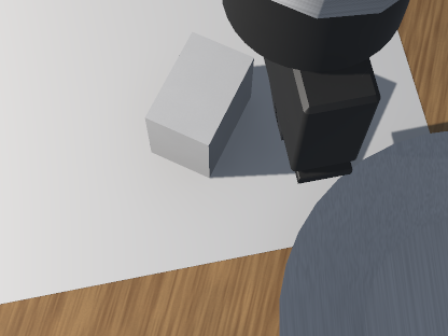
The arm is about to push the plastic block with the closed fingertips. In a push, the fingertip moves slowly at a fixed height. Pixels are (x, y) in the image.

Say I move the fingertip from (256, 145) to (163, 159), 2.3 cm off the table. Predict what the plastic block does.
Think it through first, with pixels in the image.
In the image, it goes mostly left.
The center of mass is at (201, 106).
The push's line passes below the center of mass.
Pushing left, below the center of mass, turns it clockwise.
Answer: It slides, and turns clockwise by about 40° (seen from above).
